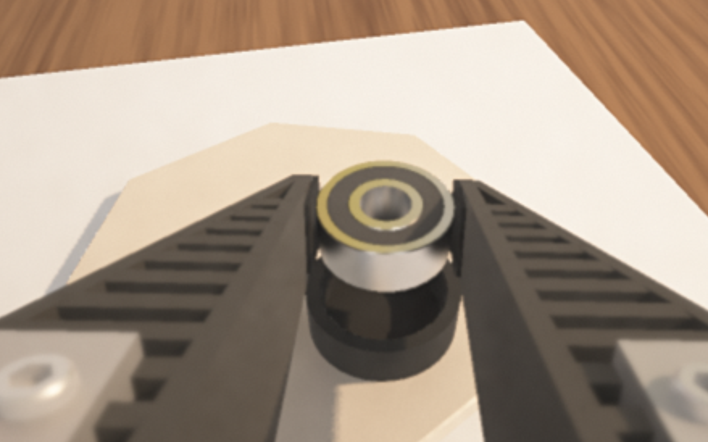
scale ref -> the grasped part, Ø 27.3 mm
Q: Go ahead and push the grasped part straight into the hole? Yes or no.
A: Yes. It's lined up and straight, so slide it straight in.
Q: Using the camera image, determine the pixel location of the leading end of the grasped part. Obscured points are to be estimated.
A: [385, 240]
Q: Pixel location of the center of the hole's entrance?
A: [384, 286]
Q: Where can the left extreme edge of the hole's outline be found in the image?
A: [321, 285]
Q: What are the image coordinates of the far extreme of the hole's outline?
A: [385, 241]
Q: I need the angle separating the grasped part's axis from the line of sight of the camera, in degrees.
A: 44°
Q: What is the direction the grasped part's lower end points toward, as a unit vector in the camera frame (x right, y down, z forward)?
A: [-0.05, 0.69, 0.72]
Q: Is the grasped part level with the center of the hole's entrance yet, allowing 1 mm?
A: No
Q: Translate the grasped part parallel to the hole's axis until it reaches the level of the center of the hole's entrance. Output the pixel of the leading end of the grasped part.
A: [383, 285]
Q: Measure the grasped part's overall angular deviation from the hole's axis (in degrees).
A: 0°
